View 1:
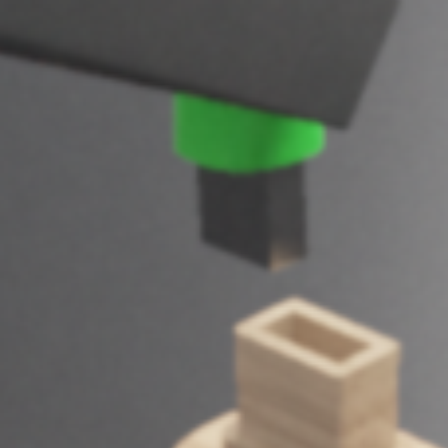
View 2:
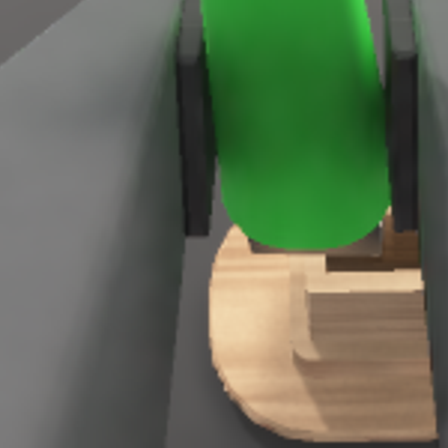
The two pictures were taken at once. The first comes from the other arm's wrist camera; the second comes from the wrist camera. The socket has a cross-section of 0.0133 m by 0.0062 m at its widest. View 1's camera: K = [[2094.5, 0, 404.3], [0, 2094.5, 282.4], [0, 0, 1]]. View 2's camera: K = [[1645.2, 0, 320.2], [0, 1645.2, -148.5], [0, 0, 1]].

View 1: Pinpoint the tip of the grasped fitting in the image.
(253, 250)

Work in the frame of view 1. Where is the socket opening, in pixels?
(315, 336)

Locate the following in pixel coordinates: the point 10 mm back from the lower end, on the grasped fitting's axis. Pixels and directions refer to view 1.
(249, 170)

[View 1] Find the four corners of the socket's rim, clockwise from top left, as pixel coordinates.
(257, 328), (294, 310), (375, 345), (338, 364)

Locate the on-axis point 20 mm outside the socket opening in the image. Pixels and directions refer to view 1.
(313, 181)

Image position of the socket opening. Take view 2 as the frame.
(390, 242)

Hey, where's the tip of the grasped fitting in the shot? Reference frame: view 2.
(318, 229)

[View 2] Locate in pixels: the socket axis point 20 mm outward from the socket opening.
(394, 155)

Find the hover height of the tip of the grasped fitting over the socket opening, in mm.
10

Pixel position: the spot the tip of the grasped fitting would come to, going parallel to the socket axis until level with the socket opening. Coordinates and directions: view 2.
(319, 269)

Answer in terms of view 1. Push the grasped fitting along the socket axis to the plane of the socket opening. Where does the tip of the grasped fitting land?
(256, 325)

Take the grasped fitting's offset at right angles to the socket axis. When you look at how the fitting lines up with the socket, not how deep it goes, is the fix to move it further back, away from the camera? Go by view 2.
Yes

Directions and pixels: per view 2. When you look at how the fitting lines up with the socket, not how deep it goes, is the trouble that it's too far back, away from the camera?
No

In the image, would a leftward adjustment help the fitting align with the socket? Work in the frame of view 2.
No

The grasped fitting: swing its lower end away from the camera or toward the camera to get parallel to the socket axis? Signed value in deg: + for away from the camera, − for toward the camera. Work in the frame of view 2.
1

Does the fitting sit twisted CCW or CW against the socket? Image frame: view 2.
It sits twisted 4° CW.

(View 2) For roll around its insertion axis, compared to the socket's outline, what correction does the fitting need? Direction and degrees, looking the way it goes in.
Counterclockwise 4°

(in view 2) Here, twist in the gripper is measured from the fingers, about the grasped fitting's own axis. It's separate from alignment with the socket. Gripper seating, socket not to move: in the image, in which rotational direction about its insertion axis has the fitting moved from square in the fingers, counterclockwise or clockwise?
Clockwise

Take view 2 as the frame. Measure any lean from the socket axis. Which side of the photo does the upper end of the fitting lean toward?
The left.

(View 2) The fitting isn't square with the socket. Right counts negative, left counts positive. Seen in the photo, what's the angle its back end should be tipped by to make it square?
-3°

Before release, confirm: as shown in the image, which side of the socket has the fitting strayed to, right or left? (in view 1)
Left

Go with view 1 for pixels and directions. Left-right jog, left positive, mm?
-7 mm

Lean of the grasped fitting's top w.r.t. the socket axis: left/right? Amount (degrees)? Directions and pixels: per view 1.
1° left

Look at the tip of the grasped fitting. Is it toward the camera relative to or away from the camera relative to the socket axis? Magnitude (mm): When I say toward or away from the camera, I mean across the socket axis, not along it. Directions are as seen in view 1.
3 mm away

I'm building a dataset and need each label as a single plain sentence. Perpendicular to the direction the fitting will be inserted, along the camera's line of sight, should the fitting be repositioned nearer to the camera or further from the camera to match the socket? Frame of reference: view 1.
It should be repositioned nearer to the camera.
